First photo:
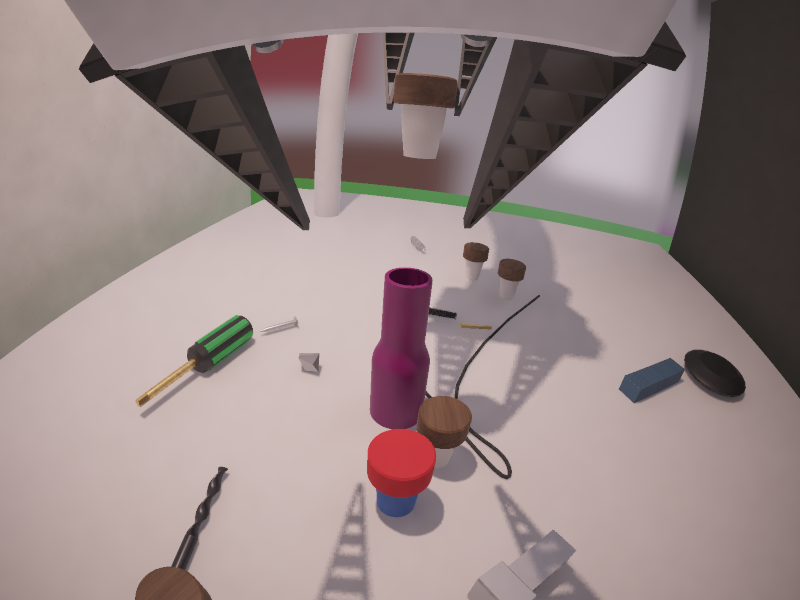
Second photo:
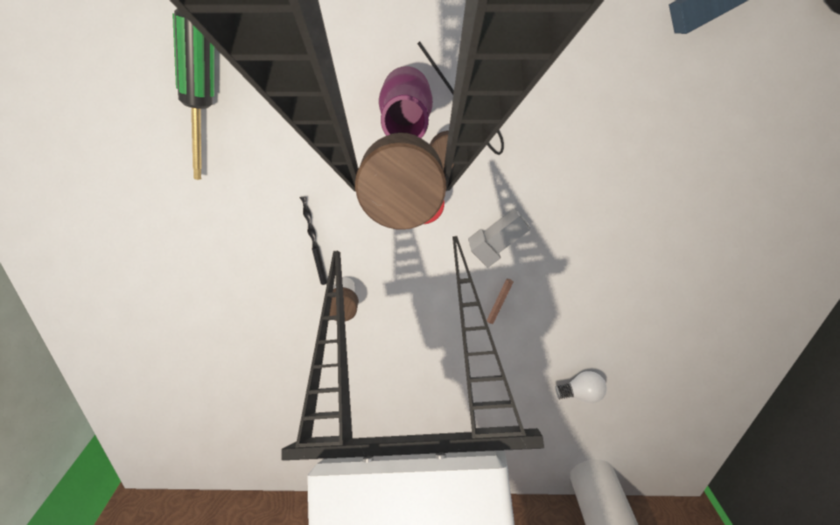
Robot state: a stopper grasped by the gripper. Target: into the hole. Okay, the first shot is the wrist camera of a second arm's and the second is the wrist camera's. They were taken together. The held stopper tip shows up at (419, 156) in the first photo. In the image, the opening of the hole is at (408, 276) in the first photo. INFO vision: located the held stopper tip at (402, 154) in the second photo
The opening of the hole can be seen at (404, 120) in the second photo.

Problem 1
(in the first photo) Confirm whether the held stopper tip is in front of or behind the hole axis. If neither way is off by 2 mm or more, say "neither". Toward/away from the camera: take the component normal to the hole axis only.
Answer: neither

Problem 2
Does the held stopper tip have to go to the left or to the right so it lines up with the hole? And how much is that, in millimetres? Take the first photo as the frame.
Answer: 0.0 mm

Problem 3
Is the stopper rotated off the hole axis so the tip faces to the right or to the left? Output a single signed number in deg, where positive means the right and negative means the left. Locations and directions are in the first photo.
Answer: 0

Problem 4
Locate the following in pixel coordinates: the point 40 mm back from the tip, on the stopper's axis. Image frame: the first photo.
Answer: (426, 81)

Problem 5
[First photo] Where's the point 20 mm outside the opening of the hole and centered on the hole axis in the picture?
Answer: (411, 244)

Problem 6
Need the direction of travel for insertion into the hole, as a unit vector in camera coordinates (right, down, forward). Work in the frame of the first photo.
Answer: [-0.07, 0.88, 0.47]

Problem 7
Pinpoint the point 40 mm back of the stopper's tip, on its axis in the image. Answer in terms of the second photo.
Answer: (400, 187)

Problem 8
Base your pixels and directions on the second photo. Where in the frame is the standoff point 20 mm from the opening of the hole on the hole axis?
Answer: (404, 128)

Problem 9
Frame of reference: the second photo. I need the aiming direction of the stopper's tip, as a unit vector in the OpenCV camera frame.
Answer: [-0.01, -0.51, 0.86]

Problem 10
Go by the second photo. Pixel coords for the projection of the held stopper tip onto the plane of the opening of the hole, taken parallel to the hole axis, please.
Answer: (404, 120)

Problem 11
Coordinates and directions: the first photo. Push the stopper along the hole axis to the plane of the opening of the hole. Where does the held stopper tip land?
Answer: (408, 276)
